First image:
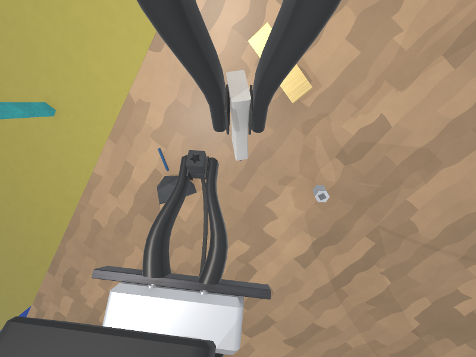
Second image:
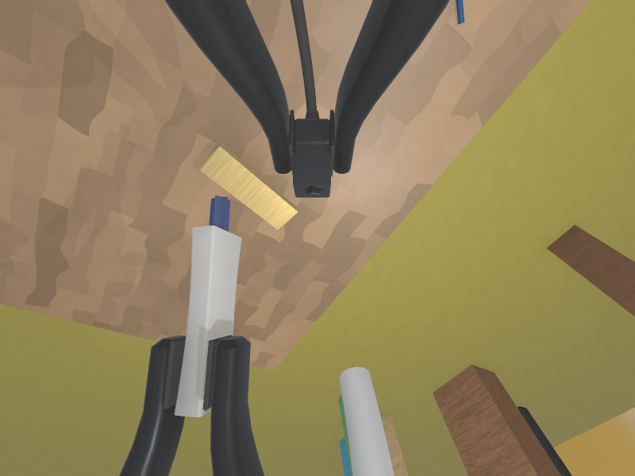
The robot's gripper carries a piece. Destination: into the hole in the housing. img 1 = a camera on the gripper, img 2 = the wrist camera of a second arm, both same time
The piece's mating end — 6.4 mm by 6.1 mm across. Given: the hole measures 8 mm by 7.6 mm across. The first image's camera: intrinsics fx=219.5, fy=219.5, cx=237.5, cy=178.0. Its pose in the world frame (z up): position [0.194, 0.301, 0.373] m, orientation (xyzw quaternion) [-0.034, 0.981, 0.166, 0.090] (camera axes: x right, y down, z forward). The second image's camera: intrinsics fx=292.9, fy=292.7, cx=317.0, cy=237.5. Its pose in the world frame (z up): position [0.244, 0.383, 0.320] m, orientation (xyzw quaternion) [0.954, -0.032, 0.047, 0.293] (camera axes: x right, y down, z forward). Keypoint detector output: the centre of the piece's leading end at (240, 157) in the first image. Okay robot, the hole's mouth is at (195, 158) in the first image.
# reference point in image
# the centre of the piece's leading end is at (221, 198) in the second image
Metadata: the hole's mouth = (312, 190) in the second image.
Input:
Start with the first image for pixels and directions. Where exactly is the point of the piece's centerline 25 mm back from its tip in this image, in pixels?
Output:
(239, 137)
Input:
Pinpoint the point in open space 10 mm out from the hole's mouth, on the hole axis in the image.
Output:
(192, 151)
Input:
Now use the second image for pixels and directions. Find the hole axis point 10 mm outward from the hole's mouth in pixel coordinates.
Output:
(312, 219)
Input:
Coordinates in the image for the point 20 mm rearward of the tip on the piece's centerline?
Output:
(216, 255)
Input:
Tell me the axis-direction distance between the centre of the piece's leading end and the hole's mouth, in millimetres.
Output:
1.6 mm
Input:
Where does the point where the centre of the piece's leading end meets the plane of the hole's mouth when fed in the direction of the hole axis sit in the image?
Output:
(221, 194)
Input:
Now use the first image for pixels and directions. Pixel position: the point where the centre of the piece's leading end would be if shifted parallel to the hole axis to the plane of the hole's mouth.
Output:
(240, 158)
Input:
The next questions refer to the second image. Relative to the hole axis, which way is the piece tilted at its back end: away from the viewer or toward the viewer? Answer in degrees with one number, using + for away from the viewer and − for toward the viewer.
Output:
-0.5
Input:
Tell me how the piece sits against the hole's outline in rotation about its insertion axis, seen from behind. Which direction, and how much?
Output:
Counterclockwise, 15.4 degrees
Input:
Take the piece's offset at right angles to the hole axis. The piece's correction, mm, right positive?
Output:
30.5 mm
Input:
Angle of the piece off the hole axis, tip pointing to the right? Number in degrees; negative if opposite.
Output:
-0.4
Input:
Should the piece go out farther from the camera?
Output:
No
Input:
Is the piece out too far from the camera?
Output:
Yes
